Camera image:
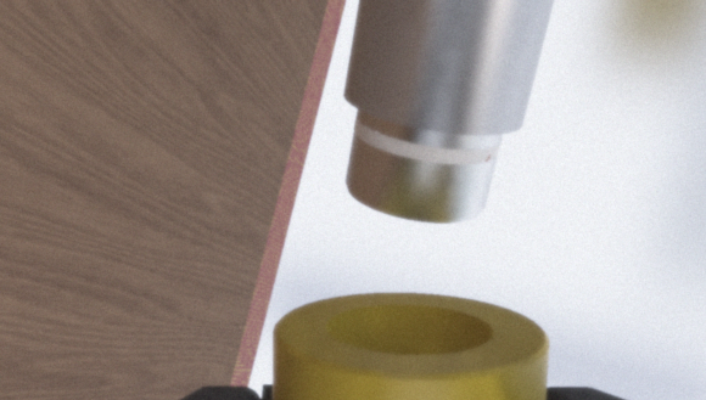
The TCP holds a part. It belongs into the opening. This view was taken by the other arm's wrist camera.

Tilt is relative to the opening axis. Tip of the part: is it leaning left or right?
Left.
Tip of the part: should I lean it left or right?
Right.
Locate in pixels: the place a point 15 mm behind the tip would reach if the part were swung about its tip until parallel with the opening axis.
(418, 48)
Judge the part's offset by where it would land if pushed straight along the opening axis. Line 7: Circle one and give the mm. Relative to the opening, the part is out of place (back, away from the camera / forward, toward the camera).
Back, away from the camera, 12.0 mm
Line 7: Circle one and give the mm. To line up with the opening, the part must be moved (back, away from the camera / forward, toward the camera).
Forward, toward the camera, 12.0 mm
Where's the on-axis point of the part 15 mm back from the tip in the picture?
(443, 52)
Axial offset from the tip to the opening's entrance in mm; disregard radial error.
10.4 mm
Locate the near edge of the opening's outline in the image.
(407, 355)
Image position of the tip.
(413, 197)
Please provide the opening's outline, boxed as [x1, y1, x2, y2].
[326, 304, 493, 355]
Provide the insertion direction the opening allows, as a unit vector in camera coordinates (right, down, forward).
[0.01, 0.96, 0.27]
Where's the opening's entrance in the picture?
(408, 327)
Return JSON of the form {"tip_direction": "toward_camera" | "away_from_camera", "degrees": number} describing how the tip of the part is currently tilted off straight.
{"tip_direction": "away_from_camera", "degrees": 9}
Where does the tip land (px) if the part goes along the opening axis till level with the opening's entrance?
(410, 293)
